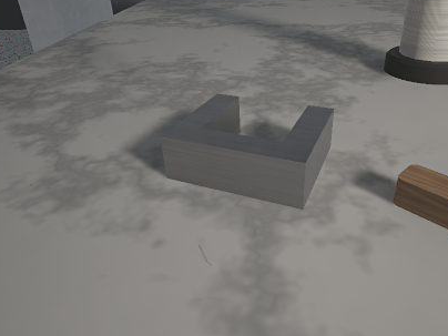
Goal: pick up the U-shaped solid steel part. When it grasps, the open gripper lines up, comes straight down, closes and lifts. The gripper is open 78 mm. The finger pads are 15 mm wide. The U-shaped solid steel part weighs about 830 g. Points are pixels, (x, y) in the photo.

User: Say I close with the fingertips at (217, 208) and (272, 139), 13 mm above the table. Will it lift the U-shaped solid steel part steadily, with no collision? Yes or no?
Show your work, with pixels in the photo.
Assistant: Way in: clear.
The fingers overlap it by 17 mm from their tips.
Width at the pads: 17 mm
Once gripped, the pads press on it head-on.
Weight: about 830 g
Center of mass: (248, 147), 22 mm horizontally from the middle of where it's gripped
The pads can hold that.
Answer: Yes
